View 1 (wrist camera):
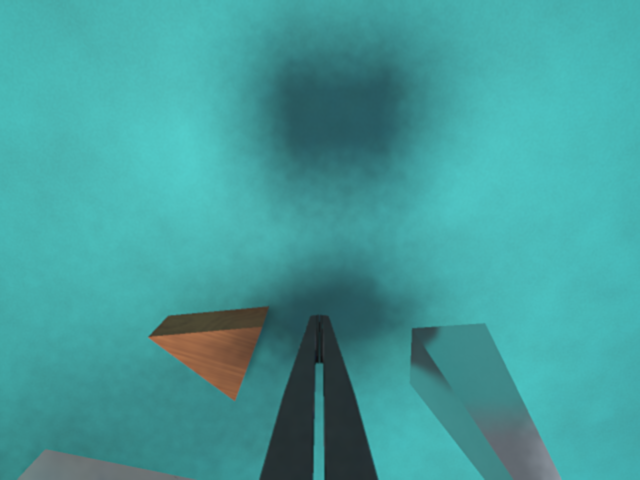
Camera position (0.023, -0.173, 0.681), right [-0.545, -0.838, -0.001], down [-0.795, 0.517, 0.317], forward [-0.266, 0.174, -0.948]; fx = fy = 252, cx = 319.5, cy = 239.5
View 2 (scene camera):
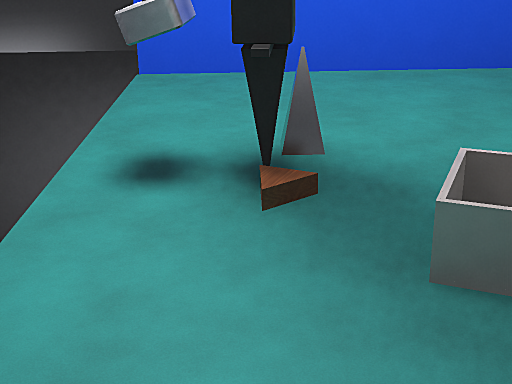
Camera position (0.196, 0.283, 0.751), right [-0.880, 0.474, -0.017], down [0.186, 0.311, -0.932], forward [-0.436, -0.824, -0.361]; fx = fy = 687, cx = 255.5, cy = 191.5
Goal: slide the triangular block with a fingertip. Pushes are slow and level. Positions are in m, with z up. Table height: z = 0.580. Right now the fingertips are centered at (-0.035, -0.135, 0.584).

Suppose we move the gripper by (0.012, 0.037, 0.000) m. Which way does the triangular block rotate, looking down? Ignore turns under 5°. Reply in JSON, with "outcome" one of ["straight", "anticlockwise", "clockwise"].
{"outcome": "anticlockwise"}

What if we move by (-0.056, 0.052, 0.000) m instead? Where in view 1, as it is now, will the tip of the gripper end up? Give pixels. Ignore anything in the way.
(296, 435)
